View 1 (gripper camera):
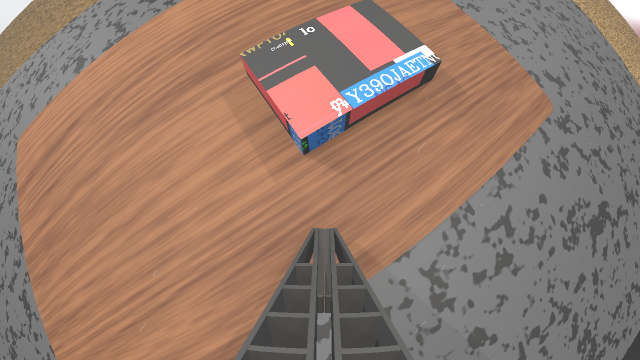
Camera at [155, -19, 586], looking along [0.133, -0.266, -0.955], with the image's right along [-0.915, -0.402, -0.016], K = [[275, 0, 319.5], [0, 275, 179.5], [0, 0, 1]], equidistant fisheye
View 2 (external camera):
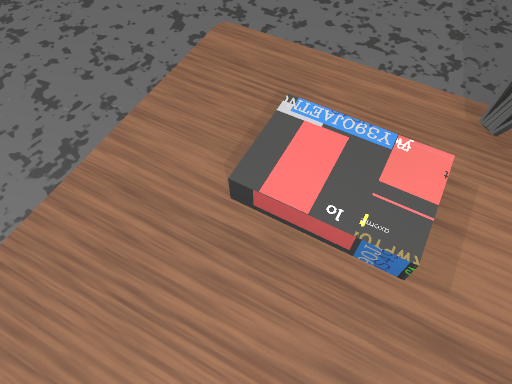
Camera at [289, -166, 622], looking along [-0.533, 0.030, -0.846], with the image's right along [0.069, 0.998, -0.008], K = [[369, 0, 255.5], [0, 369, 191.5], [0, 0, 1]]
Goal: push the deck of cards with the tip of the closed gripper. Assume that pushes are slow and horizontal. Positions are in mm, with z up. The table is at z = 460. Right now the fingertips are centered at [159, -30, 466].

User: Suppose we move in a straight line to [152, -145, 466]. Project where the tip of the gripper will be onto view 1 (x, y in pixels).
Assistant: [411, 56]

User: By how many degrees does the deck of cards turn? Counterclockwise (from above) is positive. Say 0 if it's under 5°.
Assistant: 20

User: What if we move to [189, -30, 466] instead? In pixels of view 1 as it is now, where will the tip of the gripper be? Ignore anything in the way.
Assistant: [264, 209]

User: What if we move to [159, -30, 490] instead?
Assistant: [324, 230]

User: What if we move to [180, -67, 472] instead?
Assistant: [315, 141]
